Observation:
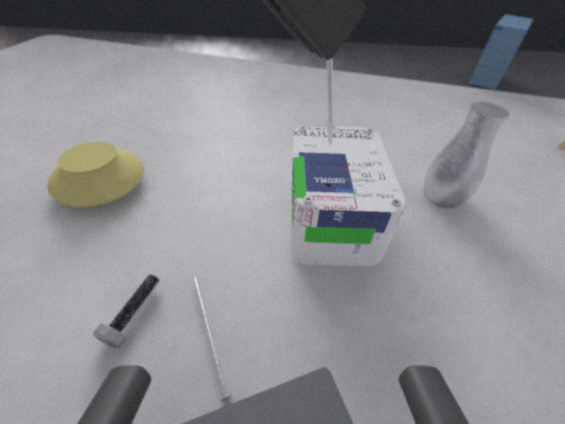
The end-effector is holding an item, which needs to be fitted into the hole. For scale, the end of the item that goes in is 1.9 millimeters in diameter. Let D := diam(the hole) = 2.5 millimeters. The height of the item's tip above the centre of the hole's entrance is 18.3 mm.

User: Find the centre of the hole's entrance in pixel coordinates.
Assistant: [328, 184]
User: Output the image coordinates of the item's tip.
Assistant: [330, 147]
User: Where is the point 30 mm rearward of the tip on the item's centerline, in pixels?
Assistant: [329, 75]
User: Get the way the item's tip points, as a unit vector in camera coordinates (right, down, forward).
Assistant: [0.12, 0.63, 0.77]
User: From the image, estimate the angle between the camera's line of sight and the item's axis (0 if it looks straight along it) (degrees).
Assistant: 52°
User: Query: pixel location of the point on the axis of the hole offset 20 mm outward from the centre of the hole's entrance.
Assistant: [335, 146]
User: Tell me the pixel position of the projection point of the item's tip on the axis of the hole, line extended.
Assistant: [334, 149]
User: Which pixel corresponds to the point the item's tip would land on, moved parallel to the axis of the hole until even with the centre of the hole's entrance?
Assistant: [324, 181]
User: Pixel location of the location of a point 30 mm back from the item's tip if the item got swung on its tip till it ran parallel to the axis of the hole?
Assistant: [343, 71]
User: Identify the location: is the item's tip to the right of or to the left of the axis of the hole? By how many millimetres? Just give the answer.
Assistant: left, 2 mm
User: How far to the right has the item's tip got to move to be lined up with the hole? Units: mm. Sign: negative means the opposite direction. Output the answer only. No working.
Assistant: 2
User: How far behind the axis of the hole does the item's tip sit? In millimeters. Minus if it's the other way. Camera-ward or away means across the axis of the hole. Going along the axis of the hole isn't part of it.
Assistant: 2
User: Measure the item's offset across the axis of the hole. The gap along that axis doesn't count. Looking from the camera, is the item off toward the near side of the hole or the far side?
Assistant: Far side
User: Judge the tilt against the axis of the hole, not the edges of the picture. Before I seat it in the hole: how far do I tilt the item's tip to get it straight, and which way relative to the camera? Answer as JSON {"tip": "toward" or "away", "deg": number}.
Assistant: {"tip": "toward", "deg": 7}
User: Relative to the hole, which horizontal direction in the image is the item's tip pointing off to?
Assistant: Right
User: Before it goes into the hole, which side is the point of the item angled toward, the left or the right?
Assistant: It's angled toward the right.
